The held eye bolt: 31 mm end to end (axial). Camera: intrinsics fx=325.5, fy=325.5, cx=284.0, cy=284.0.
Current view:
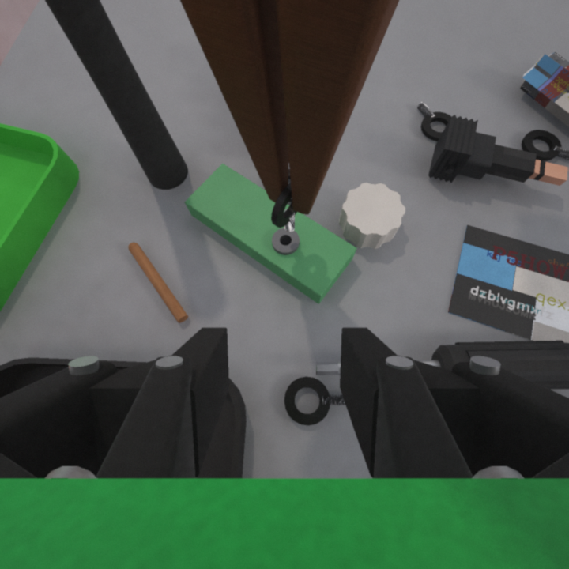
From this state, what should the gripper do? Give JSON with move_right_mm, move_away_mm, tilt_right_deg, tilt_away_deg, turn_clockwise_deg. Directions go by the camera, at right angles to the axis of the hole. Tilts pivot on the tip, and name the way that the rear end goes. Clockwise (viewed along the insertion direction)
{"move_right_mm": -2.2, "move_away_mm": -1.5, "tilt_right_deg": 0, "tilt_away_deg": 0, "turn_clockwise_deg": 0}
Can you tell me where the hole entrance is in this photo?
[285, 240]
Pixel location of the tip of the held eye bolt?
[289, 228]
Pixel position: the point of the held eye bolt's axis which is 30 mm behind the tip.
[288, 190]
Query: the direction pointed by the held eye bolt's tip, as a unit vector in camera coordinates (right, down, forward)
[0.03, 0.34, 0.94]
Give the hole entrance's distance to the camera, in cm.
16.7 cm
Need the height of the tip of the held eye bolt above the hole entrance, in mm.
9.3 mm
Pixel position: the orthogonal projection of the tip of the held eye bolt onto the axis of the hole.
[285, 231]
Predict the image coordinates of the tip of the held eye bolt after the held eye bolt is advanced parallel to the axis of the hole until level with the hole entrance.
[289, 237]
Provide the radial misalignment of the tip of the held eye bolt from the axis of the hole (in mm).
2.7 mm
